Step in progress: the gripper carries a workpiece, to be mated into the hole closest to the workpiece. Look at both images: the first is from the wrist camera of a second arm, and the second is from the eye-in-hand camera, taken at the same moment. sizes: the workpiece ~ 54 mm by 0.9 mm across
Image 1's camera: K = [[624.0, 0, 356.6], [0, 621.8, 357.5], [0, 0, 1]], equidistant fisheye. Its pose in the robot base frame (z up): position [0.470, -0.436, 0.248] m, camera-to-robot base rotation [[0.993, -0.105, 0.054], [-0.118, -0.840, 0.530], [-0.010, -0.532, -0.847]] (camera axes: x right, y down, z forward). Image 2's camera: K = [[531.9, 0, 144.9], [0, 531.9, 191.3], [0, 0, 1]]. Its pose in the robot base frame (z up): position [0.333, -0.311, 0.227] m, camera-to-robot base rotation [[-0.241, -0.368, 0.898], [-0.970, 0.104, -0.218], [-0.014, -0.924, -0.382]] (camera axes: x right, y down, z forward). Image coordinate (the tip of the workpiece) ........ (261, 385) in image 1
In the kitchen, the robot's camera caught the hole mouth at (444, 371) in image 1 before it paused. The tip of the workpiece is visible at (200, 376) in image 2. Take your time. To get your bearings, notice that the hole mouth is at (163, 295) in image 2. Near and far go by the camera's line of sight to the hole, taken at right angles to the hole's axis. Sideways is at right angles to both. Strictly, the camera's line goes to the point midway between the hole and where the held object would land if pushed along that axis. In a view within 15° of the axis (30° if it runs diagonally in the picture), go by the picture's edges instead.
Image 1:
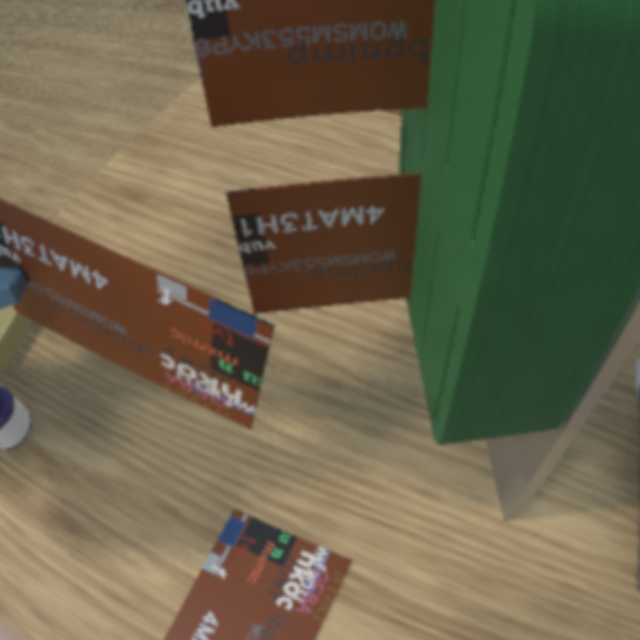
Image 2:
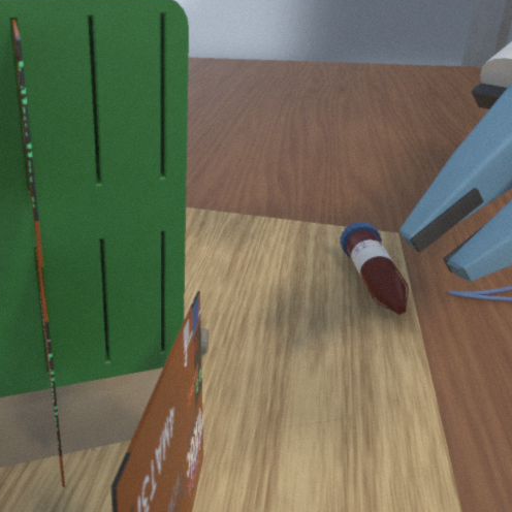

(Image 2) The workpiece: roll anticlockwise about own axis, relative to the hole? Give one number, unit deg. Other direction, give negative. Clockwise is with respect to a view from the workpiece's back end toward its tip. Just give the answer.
1
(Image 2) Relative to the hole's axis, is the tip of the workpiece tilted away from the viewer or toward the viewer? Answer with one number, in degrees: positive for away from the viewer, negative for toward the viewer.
24
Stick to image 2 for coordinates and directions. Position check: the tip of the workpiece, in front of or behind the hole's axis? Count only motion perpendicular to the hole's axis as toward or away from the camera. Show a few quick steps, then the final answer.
Image 2: tip at (200, 376), hole at (163, 295)
Image 1: tip at (261, 385), hole at (444, 371)
Let g be the gap along the axis, d the offset away from image 2's camera, and s the offset to the right in image 2
s ≈ -0.8 mm
In image 2 it looks 26.7 mm out along the axis: 0.6 g + 0.8 d = 26.7
In image 1 it looks 45.9 mm out along the axis: 0.98 g + 0.12 d - 0.15 s = 45.9
Solving: g = 46.9 mm, d = -1.8 mm
Final answer: in front
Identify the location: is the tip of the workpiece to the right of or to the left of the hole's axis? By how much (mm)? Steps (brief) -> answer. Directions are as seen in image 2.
Tip at (200, 376), hole at (163, 295)
Gap along the axis ≈ 46.8 mm
Pushed straight in, it lands at (159, 293)
Its miss has a component of 2.0 px to the left
Scale that way ≈ 2.6 px/mm
Offset = 2.0 / 2.6 = 0.8 mm
Final answer: left, 0.8 mm
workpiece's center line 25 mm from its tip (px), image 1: (174, 344)
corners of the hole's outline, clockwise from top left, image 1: (456, 308), (458, 313), (435, 419), (434, 415)
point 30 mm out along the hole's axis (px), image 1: (328, 384)
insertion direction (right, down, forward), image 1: [0.99, -0.11, 0.05]
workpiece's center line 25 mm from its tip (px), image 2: (187, 422)
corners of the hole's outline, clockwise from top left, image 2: (161, 234), (164, 234), (164, 350), (161, 350)
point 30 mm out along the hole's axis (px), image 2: (187, 343)
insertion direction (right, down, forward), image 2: [-0.24, -0.37, 0.90]
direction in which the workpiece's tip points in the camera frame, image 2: [0.24, -0.15, 0.96]
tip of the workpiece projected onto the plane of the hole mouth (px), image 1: (444, 365)
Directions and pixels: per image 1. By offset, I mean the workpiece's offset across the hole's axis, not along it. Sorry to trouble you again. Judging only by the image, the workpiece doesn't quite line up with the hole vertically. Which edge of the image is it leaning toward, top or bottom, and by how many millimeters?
Top, 1.7 mm
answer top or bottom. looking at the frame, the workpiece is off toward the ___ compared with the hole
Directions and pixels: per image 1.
top
